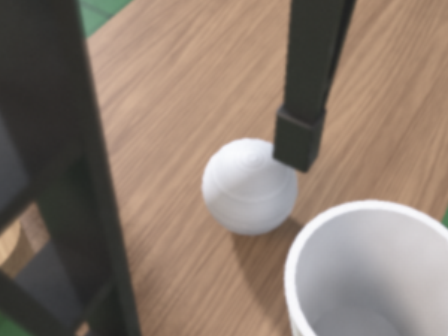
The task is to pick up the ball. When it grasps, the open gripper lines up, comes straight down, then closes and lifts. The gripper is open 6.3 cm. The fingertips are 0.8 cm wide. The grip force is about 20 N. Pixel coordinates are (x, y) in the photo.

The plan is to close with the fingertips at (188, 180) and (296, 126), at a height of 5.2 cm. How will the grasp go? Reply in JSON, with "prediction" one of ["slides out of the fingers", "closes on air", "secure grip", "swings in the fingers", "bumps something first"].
{"prediction": "closes on air"}
